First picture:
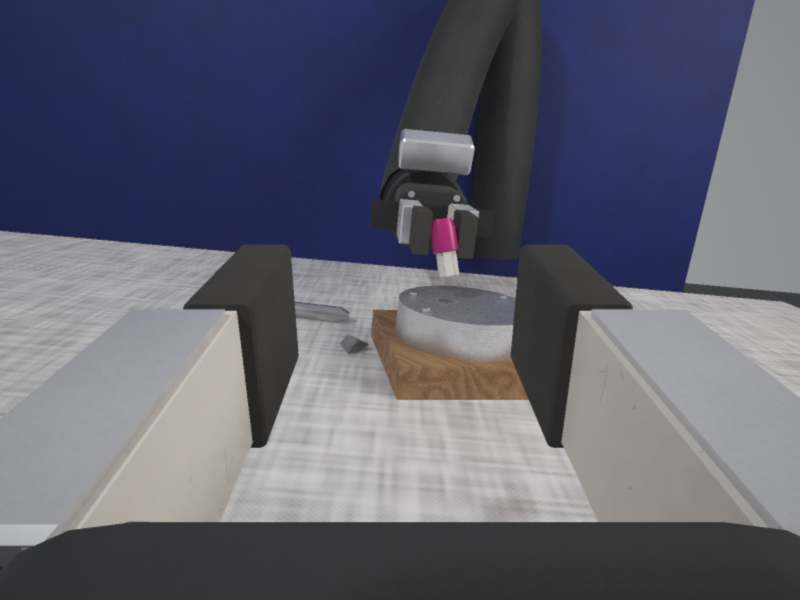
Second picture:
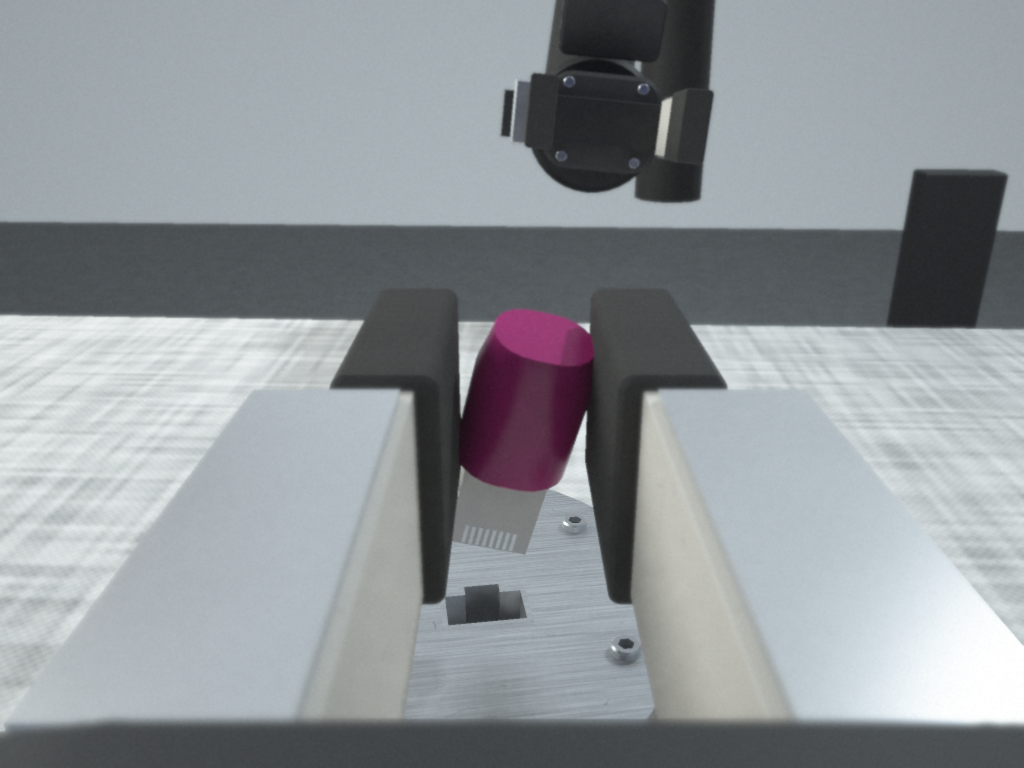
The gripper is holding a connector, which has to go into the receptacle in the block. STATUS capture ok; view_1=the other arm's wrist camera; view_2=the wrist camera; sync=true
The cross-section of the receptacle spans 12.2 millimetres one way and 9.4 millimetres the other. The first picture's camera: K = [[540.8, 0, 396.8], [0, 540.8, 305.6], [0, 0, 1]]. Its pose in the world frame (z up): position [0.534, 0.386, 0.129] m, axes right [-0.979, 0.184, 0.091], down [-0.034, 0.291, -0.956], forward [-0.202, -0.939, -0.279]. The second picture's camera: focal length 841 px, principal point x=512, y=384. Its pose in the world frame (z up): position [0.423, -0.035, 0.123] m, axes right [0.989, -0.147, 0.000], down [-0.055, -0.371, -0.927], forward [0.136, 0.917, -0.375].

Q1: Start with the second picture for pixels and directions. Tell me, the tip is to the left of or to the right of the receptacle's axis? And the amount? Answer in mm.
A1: Right, 0.4 mm

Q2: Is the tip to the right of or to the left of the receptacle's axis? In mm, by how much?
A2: Right, 0.4 mm

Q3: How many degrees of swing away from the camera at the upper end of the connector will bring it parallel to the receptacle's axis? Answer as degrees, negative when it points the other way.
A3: 13.5

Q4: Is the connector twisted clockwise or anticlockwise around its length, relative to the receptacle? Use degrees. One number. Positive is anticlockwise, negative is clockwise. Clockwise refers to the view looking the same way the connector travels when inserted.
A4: -8.4

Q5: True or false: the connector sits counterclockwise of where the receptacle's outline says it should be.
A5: False.

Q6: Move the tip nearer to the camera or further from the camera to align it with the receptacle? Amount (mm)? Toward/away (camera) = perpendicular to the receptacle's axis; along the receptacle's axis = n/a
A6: Further, 2.5 mm

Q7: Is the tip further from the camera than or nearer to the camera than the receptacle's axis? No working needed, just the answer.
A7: Nearer

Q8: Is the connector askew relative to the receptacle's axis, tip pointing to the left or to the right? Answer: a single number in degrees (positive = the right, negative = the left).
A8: -12.4

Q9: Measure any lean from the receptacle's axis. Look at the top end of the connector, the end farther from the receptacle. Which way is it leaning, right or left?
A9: Right

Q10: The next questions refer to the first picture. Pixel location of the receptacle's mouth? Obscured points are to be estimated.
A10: x=447, y=300

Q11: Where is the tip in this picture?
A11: x=449, y=275

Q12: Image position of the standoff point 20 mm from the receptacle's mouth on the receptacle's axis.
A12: x=451, y=269

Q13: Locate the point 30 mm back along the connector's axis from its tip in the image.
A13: x=442, y=227

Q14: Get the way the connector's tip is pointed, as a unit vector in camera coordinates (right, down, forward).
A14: [0.14, 0.99, 0.07]

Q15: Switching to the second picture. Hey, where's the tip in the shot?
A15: x=487, y=532

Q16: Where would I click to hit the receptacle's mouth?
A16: x=485, y=607

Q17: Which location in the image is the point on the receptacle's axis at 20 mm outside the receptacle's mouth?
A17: x=483, y=496

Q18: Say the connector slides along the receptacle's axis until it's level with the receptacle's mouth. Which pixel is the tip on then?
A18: x=488, y=617

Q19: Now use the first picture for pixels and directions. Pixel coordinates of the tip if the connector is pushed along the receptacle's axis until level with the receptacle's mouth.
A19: x=446, y=299
